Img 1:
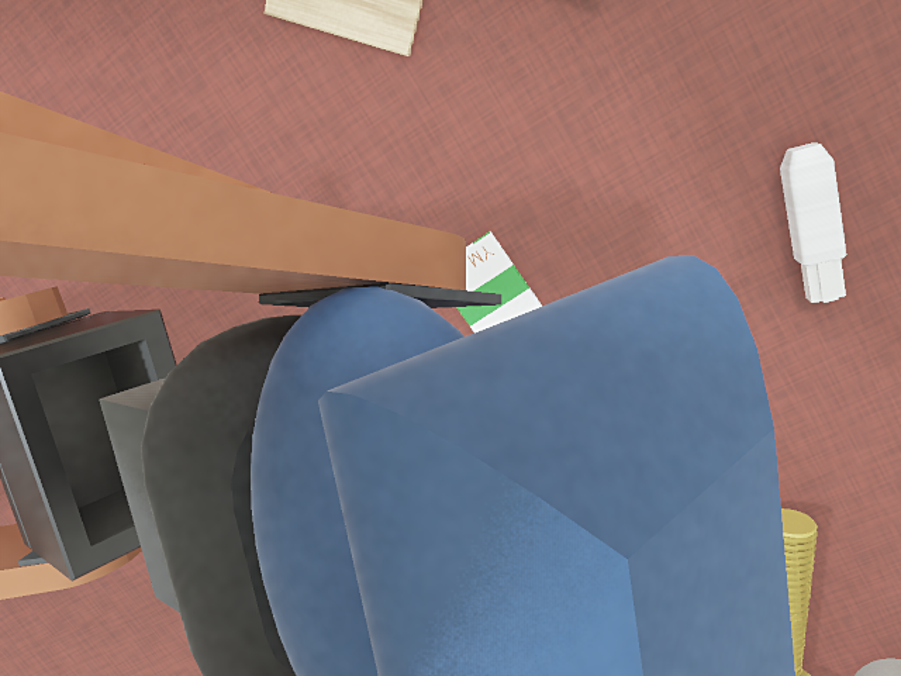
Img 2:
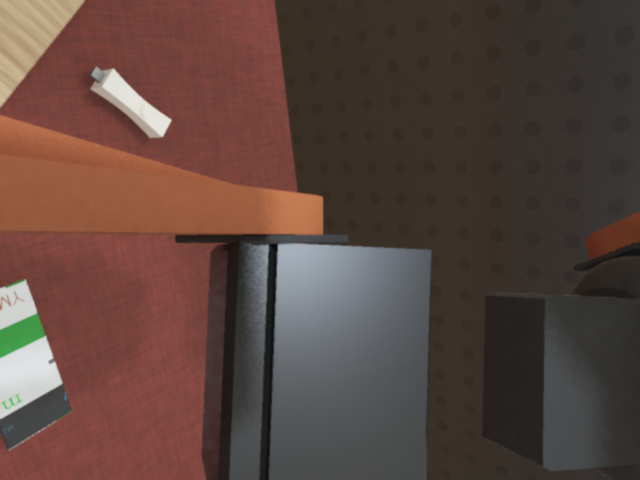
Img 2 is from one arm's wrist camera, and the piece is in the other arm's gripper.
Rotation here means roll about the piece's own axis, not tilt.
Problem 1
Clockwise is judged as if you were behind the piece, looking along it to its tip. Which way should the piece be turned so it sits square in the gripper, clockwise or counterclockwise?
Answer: clockwise
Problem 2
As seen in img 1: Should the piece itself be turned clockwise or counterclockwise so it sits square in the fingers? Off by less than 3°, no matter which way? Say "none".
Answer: clockwise
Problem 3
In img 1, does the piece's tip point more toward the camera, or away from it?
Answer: away
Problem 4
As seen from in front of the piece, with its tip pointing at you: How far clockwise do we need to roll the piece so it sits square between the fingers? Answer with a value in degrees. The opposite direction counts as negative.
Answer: -16.5
